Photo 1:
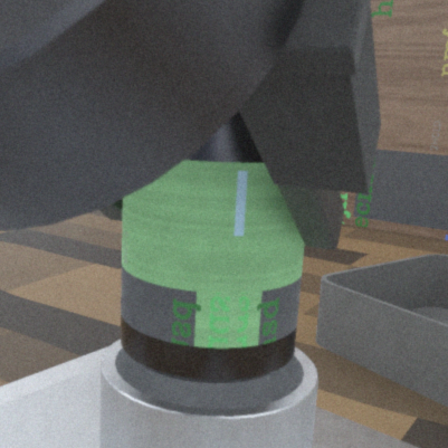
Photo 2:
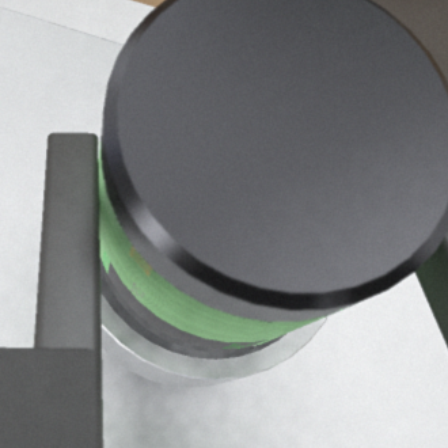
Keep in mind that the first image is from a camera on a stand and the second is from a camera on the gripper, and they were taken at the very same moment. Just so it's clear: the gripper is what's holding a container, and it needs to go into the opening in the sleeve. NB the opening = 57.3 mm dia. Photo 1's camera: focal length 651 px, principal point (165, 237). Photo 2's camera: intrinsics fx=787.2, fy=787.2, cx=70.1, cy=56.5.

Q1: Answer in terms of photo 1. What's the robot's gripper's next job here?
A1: It's lined up and straight, so guide it straight in.
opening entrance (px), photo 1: (208, 362)
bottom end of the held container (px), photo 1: (206, 346)
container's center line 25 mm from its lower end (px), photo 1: (210, 267)
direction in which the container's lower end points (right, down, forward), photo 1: [-0.03, 0.97, 0.24]
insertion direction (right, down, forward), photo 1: [-0.03, 0.97, 0.24]
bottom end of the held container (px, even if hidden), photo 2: (208, 231)
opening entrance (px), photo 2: (205, 229)
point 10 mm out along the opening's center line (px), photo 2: (211, 219)
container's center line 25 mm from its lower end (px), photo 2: (226, 204)
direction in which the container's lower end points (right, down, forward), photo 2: [0.01, 0.42, 0.91]
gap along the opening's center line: 6 mm
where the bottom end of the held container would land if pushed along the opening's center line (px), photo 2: (204, 236)
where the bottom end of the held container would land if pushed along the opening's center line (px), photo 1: (205, 364)
